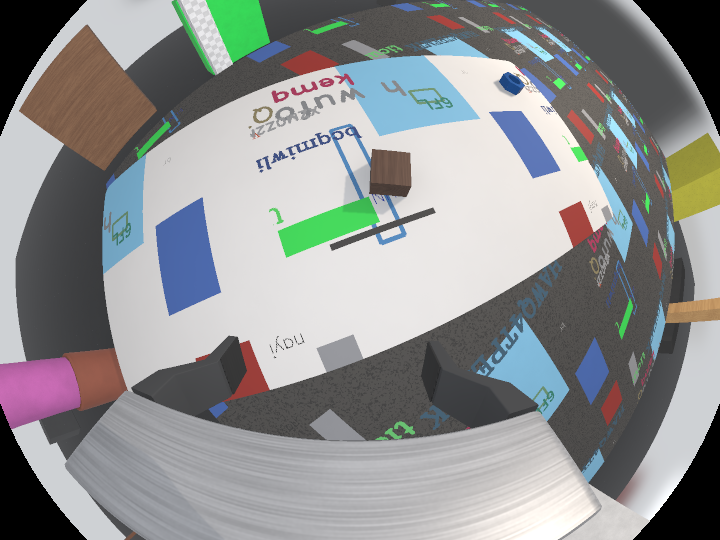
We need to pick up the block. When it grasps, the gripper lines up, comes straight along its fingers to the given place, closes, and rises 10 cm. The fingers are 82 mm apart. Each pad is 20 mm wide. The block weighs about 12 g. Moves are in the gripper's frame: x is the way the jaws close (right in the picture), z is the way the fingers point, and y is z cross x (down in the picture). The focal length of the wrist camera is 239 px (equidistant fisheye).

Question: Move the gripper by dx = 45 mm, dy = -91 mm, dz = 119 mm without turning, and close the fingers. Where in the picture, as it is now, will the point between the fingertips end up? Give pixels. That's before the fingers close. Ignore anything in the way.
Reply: (398, 172)

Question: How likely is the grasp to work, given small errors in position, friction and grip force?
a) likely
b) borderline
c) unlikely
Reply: a
